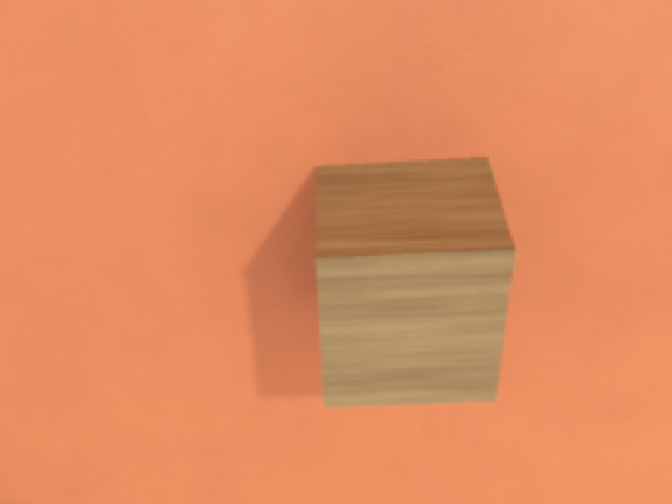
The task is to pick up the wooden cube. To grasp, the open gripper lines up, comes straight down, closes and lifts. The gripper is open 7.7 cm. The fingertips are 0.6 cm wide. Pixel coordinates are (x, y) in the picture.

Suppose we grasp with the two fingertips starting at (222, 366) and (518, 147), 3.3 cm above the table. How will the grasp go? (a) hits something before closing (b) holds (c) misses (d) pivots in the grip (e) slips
e
